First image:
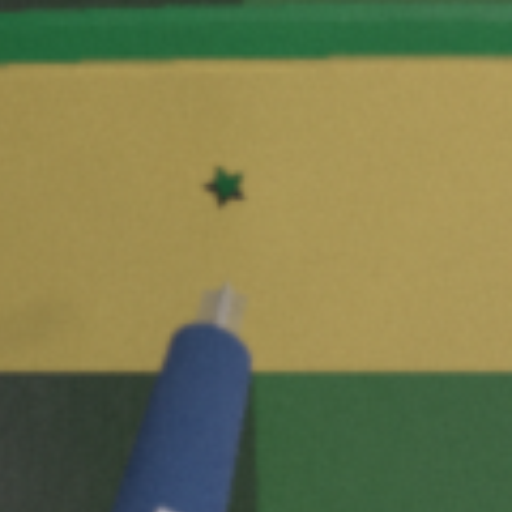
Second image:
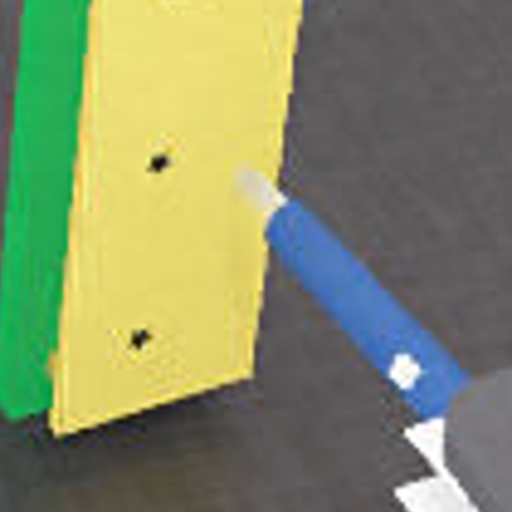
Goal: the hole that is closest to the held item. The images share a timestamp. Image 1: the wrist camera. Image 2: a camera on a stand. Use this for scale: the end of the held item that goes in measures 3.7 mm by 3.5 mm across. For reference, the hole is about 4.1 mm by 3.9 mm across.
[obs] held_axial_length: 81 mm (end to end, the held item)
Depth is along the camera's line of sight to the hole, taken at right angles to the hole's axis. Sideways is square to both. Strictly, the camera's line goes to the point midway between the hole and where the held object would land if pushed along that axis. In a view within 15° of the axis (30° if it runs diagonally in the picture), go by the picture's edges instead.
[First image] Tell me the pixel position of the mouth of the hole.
(225,186)

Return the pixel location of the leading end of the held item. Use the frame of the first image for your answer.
(225,299)

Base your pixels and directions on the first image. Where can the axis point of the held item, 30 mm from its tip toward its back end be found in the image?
(176,487)

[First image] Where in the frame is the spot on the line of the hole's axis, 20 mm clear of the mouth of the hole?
(195,284)

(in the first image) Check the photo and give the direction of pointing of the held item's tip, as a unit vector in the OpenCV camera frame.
[0.00, -0.46, 0.89]

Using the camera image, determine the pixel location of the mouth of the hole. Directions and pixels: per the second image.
(160,162)

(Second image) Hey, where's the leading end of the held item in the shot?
(241,175)

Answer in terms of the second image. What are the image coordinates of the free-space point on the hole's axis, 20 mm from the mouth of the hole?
(245,258)

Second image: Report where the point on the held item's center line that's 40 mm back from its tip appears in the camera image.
(421,372)

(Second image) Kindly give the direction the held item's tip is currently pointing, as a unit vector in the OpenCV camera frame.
[-0.40, -0.60, 0.69]

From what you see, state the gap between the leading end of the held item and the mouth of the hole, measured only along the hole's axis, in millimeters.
6 mm

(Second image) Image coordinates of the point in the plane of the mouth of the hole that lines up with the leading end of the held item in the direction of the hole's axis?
(213,145)

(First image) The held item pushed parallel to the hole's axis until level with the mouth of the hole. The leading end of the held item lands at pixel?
(233,267)

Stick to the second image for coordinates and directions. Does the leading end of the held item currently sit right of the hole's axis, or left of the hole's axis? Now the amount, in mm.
right, 6 mm

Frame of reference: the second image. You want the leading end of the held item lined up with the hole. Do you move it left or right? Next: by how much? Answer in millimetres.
left, 6 mm

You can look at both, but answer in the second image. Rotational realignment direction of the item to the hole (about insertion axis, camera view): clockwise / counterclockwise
counterclockwise

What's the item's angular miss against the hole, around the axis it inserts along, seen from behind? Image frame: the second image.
27 degrees clockwise

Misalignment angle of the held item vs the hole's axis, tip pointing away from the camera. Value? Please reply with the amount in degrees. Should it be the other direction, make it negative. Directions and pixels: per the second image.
0
